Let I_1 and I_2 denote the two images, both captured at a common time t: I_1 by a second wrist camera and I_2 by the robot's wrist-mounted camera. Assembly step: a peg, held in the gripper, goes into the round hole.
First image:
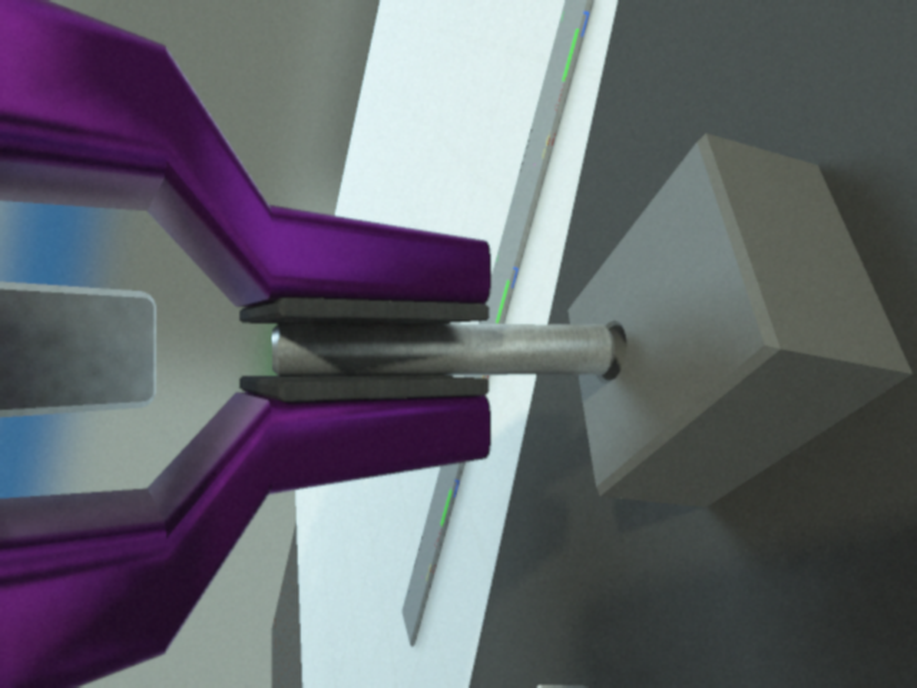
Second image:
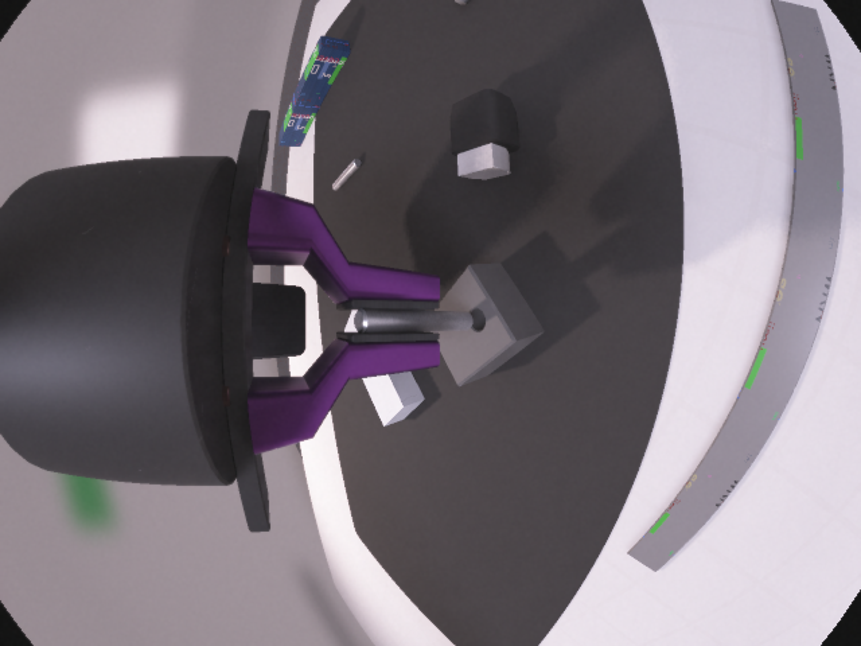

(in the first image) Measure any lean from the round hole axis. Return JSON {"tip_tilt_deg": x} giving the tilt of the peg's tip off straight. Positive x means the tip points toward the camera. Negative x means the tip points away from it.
{"tip_tilt_deg": 5.4}
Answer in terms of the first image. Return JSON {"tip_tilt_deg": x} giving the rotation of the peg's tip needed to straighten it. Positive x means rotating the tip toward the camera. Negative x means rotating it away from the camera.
{"tip_tilt_deg": -5.4}
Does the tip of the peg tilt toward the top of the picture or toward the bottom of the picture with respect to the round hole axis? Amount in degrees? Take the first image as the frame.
9.2° up
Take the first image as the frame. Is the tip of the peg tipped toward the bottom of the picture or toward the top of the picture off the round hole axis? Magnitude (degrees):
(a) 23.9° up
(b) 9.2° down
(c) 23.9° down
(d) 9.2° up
d
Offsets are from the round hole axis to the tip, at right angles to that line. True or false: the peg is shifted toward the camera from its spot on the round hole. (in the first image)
True
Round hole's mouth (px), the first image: (609, 352)
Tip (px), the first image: (606, 349)
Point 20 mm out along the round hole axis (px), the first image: (471, 328)
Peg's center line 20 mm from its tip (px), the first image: (457, 349)
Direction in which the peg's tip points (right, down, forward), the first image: [0.98, 0.00, 0.21]
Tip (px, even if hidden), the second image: (467, 321)
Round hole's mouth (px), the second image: (476, 320)
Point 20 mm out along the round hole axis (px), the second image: (430, 329)
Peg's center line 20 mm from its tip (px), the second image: (423, 321)
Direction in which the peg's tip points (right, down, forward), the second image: [0.74, 0.00, 0.67]
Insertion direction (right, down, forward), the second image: [0.80, -0.15, 0.59]
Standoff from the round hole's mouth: 2.0 mm
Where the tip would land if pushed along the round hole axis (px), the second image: (471, 320)
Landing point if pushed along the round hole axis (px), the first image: (619, 351)
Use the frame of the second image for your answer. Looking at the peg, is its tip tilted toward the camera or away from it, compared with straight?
away
